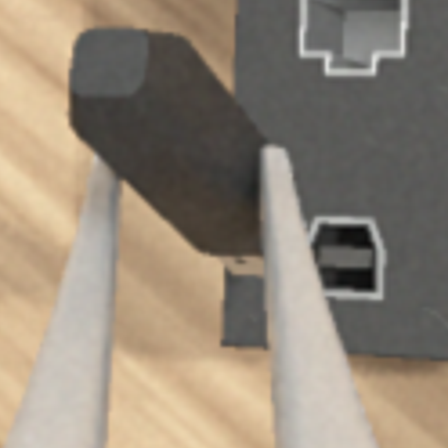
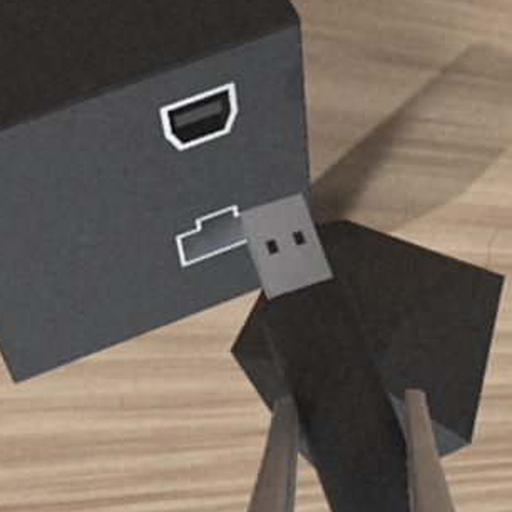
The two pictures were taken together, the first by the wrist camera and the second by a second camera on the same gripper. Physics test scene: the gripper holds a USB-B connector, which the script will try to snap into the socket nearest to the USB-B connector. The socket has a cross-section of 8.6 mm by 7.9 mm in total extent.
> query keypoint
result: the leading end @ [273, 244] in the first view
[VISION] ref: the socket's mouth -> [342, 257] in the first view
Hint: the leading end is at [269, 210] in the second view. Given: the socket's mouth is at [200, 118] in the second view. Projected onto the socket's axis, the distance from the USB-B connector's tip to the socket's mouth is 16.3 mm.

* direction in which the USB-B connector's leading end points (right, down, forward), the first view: [0.30, 0.30, 0.91]
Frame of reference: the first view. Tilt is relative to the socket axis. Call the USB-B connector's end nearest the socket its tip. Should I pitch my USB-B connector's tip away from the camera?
No.
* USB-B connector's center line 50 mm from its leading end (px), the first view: [122, 77]
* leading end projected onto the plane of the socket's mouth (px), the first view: [320, 247]
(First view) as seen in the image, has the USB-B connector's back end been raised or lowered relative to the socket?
it's been raised.
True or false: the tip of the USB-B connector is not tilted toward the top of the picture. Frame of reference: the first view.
True
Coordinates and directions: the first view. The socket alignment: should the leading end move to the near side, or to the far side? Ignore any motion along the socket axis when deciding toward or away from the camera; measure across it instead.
near side
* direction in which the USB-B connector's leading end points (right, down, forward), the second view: [-0.34, -0.93, 0.15]
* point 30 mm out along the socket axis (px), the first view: [253, 253]
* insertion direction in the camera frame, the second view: [-0.41, -0.82, 0.40]
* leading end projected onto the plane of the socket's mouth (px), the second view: [221, 116]
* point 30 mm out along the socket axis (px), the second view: [291, 299]
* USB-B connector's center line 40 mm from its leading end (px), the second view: [379, 506]
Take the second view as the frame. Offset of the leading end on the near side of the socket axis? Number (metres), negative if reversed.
-0.0016
